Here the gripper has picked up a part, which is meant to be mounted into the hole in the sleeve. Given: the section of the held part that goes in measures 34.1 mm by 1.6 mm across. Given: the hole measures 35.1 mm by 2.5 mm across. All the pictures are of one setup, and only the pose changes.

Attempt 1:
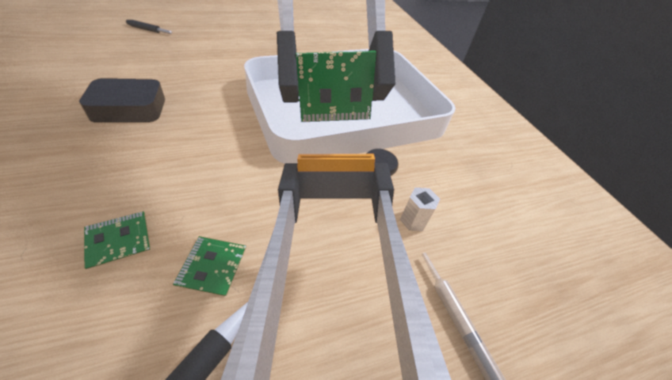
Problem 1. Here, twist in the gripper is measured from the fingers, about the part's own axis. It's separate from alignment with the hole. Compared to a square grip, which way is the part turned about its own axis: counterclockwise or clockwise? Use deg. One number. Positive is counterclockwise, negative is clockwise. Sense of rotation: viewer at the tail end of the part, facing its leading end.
0
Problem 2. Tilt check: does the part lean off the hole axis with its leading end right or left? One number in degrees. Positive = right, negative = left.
0
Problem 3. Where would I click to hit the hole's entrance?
(335, 156)

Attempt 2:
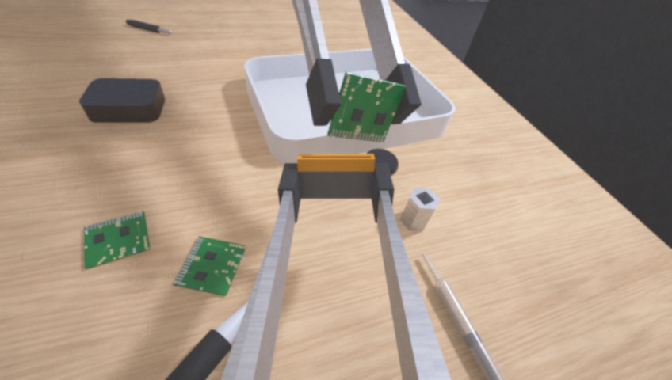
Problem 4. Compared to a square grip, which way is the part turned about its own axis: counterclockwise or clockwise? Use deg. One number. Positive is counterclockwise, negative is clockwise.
1
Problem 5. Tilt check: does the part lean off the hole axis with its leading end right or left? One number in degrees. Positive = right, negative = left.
-16
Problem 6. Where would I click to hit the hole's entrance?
(335, 156)

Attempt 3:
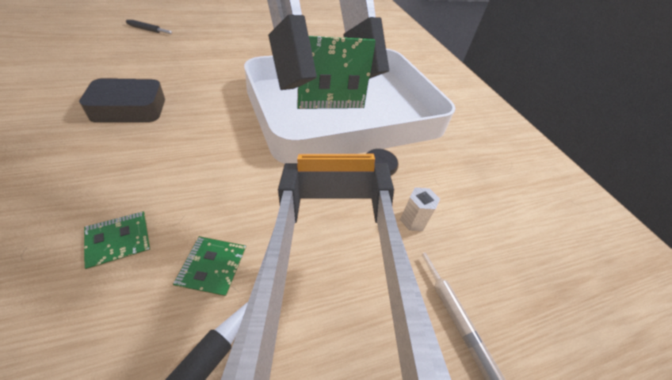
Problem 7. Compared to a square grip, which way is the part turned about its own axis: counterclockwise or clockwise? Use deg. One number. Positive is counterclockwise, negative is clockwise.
-17
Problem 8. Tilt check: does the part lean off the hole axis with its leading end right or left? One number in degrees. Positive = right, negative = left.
-6
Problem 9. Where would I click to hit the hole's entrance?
(335, 156)

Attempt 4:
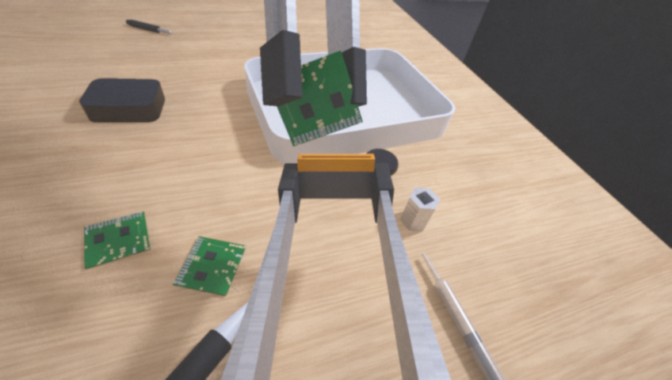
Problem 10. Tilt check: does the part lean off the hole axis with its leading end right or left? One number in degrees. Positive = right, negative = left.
19
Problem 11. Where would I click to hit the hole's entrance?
(335, 156)

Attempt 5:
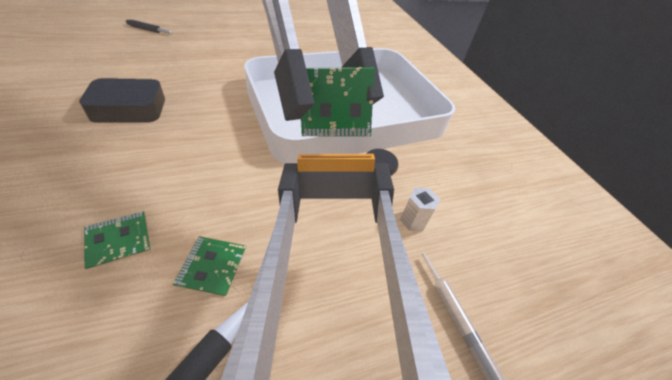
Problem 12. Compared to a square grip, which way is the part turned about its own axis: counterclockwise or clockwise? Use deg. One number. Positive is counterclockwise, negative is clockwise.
-27
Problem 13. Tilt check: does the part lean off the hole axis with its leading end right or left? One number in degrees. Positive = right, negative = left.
0
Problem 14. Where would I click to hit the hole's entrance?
(335, 156)

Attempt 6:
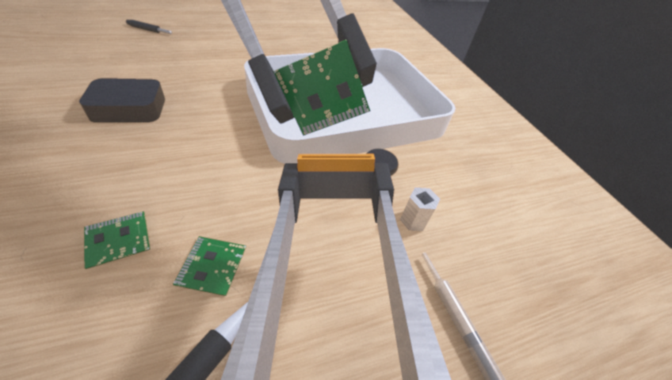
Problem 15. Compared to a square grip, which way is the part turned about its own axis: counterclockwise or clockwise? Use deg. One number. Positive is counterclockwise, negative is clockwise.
-15
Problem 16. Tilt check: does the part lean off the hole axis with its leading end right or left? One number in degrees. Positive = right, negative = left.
22
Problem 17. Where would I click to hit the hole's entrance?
(335, 156)

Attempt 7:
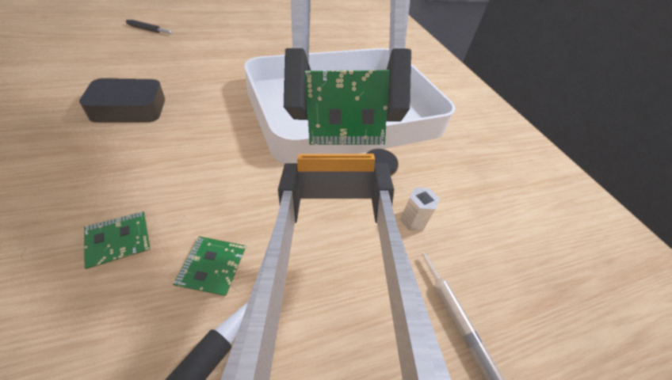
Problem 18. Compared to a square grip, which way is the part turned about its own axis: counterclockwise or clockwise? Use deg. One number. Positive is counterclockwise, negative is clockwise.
0
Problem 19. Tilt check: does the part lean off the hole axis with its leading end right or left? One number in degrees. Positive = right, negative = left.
1
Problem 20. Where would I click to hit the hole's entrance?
(335, 156)

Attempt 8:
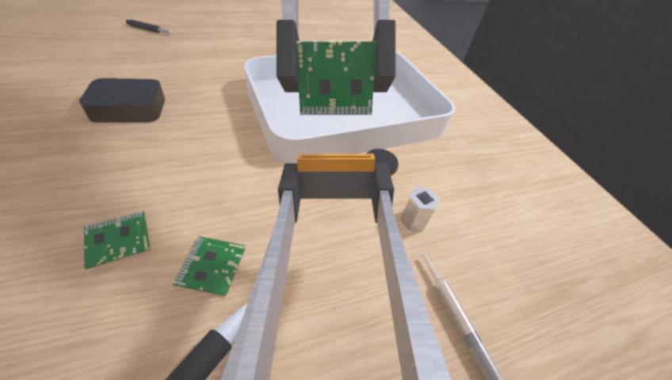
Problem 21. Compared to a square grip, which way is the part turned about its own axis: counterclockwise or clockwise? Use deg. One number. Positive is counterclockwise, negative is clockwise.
0
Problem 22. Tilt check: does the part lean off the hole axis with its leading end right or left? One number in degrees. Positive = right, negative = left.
0
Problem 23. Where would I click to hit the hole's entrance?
(335, 156)
